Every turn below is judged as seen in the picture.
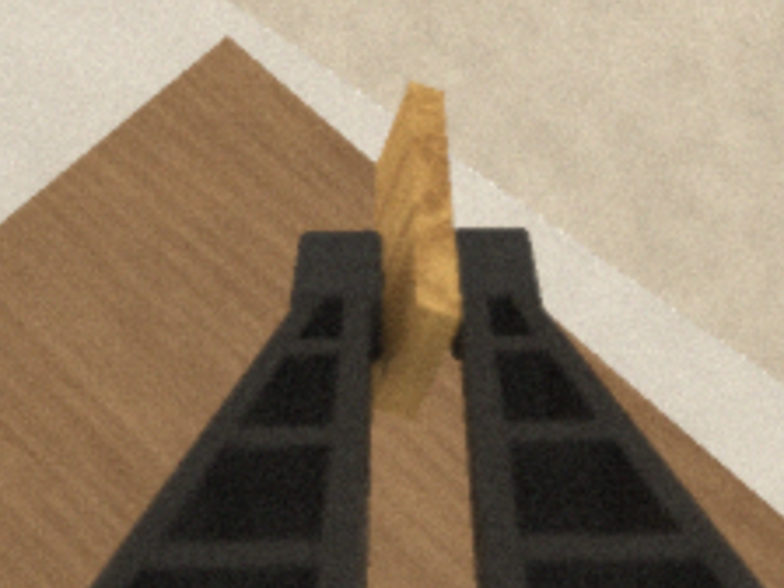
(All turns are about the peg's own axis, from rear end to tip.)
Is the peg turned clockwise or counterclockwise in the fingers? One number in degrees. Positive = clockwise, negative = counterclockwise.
21
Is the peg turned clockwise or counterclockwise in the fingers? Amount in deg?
clockwise, 21°
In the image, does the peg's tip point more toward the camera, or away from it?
away
